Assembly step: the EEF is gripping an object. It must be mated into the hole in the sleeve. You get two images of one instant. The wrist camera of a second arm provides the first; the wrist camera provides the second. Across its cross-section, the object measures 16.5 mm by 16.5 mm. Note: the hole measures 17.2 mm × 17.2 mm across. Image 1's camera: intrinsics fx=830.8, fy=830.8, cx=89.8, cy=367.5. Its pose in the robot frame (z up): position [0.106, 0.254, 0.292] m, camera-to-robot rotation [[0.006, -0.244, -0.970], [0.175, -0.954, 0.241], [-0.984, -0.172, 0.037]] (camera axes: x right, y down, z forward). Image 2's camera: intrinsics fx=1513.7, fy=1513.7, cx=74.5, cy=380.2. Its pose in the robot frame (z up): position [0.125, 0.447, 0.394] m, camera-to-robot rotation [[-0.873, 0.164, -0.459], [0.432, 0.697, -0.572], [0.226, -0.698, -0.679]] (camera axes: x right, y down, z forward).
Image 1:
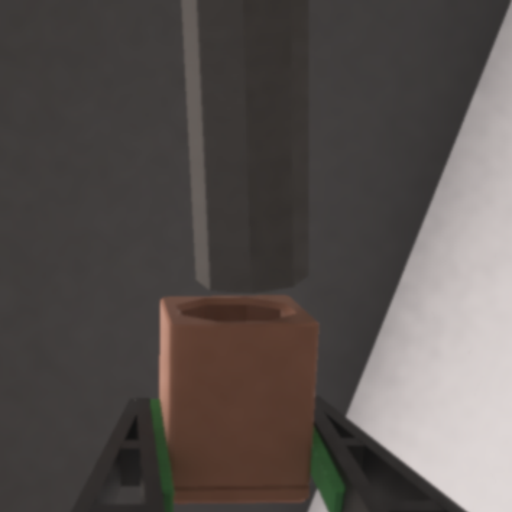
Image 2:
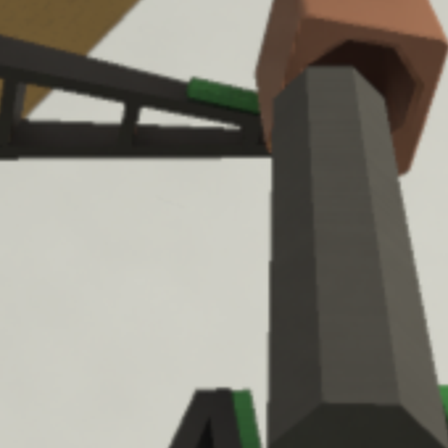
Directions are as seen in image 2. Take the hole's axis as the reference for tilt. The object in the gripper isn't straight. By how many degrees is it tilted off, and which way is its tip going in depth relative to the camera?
7°, tip away from the camera
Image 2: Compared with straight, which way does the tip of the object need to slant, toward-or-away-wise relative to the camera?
Toward the camera
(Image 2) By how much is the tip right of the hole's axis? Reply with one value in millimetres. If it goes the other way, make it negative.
-5.2
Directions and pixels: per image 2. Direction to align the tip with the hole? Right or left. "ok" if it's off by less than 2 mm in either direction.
right
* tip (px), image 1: (251, 277)
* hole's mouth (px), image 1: (234, 308)
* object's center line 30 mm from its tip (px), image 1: (246, 80)
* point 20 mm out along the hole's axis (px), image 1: (237, 187)
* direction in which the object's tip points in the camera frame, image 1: [0.10, 0.92, 0.37]
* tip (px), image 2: (327, 120)
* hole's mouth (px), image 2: (356, 98)
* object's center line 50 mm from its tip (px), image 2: (337, 250)
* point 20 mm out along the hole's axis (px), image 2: (373, 153)
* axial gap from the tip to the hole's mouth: 6.2 mm
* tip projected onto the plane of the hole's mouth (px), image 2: (322, 104)
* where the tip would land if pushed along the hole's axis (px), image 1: (250, 314)
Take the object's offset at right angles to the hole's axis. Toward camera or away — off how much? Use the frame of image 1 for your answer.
4.4 mm toward the camera.
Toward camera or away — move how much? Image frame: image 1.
4.4 mm away from the camera.
